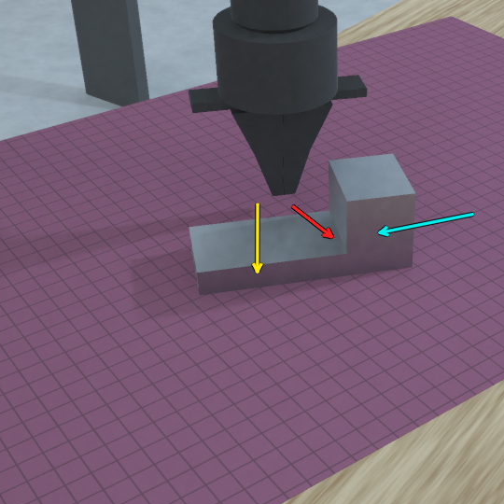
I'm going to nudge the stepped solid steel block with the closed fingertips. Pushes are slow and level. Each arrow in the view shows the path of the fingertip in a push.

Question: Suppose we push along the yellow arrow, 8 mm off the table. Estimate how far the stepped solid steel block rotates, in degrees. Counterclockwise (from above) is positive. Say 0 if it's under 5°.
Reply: 40
